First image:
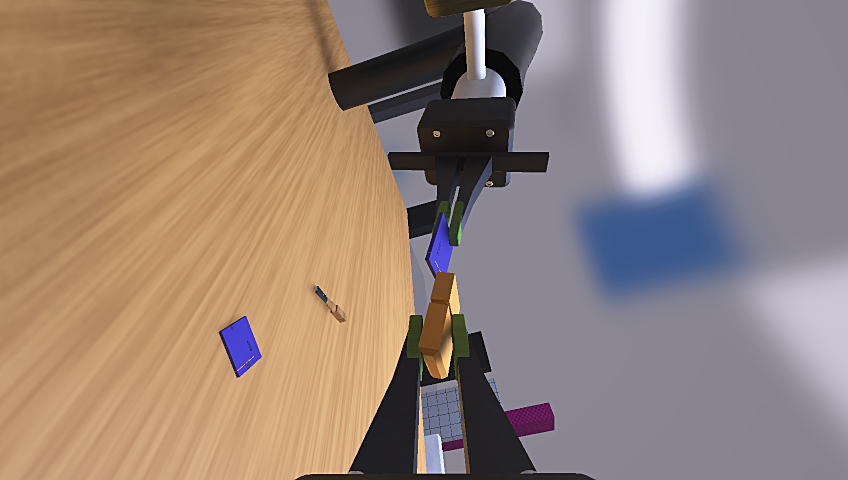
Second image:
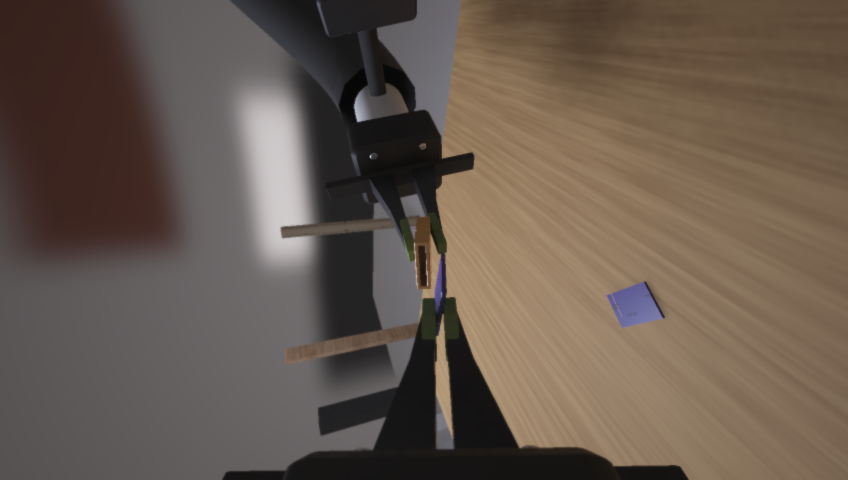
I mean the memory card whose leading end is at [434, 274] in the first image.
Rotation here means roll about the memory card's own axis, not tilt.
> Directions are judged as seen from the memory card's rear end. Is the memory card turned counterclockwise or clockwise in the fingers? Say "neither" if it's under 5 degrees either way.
Clockwise
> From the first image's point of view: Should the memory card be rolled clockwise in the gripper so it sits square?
Yes
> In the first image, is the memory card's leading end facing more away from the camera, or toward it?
Toward
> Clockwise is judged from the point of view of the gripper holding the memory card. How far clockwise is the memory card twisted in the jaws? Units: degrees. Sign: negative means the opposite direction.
+10
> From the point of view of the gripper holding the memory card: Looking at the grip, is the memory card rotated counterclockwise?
No
